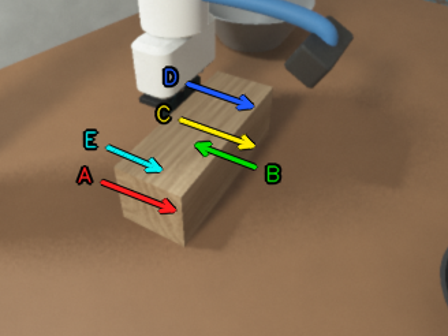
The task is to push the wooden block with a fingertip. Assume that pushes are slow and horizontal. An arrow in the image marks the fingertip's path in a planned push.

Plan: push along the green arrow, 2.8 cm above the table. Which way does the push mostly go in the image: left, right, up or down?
left

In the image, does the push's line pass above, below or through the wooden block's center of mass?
Through it

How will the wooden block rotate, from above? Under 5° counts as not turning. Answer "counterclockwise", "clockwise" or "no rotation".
no rotation
